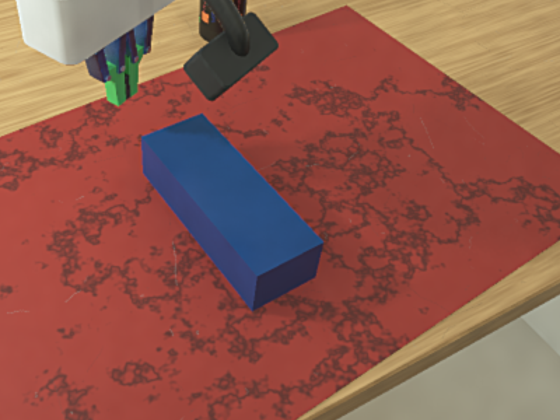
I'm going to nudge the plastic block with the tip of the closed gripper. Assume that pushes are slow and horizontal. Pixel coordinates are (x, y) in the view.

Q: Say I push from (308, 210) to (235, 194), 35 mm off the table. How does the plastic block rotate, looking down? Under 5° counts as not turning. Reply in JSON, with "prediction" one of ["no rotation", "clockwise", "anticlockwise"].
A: {"prediction": "clockwise"}
